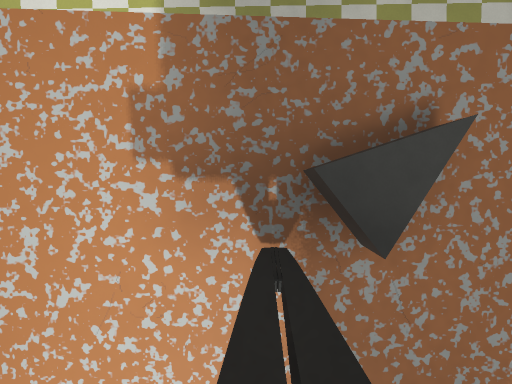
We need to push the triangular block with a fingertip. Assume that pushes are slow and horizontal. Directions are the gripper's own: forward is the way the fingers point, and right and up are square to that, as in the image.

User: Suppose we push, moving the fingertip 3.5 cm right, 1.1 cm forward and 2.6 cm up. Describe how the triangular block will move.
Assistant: It slides along with almost no turn.

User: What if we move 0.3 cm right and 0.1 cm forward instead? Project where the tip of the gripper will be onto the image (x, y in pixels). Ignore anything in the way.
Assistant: (278, 250)
